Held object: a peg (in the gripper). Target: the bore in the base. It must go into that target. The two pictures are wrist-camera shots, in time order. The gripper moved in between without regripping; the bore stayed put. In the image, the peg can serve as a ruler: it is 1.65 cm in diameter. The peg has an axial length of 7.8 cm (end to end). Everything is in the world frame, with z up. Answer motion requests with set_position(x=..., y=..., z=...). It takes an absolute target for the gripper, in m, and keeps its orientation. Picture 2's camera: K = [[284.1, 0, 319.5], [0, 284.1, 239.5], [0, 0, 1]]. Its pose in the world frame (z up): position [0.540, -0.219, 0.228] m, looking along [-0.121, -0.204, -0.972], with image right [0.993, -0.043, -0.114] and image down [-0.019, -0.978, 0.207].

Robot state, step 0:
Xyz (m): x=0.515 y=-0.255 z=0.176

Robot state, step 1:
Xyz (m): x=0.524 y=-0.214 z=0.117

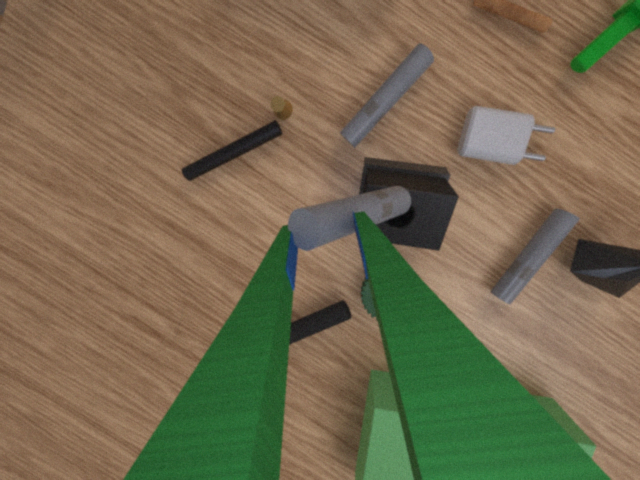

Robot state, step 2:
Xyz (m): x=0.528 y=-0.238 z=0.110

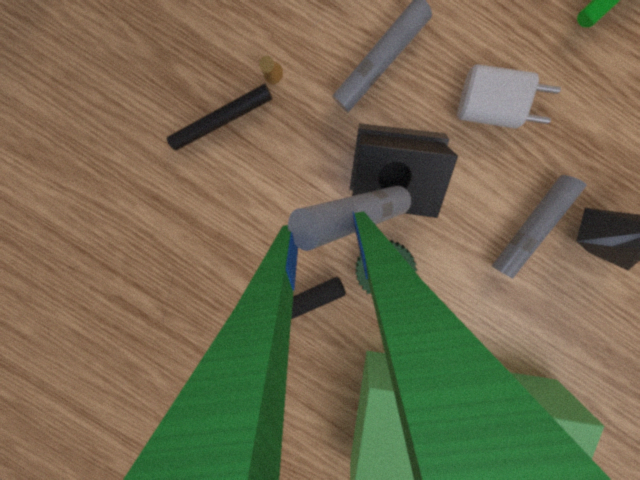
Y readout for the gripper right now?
-0.238

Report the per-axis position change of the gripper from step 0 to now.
x=0.013 y=0.017 z=-0.066
